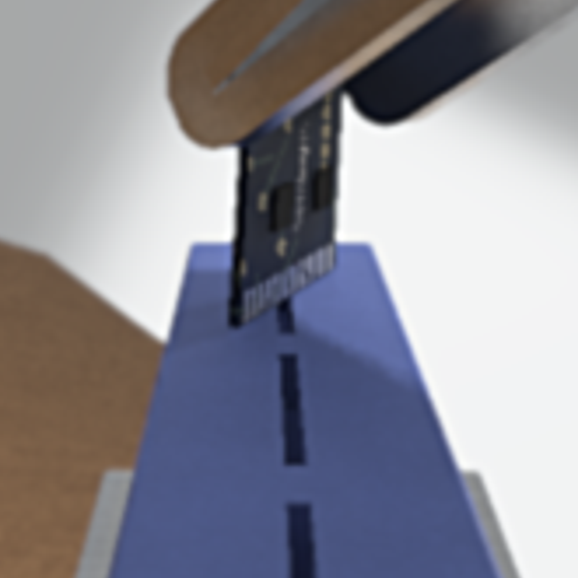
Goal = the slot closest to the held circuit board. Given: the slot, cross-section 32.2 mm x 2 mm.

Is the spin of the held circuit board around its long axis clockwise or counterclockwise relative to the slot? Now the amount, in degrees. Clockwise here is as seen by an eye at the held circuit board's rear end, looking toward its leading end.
24.1 degrees clockwise

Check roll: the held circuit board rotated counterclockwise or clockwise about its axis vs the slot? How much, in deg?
24.1 degrees clockwise

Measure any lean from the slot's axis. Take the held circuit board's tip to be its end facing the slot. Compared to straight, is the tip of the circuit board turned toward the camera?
No

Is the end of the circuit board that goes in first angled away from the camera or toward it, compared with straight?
away

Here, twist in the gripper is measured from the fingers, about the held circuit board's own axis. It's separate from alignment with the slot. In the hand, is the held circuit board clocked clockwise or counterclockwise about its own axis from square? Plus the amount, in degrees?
20.0 degrees counterclockwise

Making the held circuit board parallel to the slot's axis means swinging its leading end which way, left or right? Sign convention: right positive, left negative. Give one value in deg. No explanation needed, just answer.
3.1

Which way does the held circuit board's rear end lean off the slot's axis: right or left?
Right

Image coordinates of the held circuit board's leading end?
[285, 296]

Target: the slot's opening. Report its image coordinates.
[284, 298]

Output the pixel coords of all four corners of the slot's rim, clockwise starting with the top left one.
[275, 268], [289, 268], [295, 333], [278, 333]

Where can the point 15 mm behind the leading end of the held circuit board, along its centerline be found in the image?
[292, 178]

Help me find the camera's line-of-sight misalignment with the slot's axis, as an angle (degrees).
75.8

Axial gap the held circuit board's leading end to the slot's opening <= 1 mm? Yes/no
Yes

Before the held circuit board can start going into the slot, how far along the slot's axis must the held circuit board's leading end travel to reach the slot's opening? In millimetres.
0.3 mm

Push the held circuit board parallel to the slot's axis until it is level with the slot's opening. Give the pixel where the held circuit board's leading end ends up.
[285, 298]
